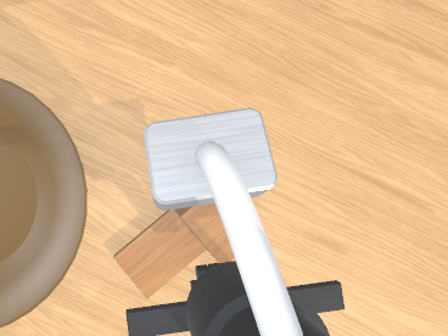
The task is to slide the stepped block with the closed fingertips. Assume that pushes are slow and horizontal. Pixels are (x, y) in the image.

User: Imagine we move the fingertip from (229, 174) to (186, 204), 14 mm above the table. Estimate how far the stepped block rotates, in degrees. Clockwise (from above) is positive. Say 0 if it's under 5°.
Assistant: -44
